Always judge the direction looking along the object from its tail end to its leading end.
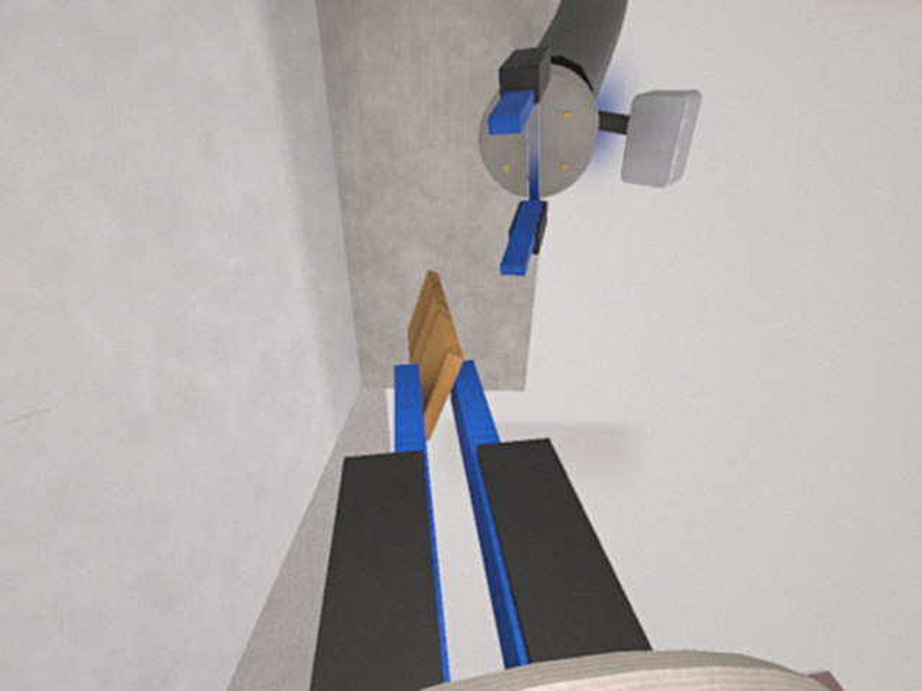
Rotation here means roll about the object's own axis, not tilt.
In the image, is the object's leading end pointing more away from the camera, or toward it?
away

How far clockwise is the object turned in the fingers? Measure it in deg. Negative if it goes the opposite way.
+20
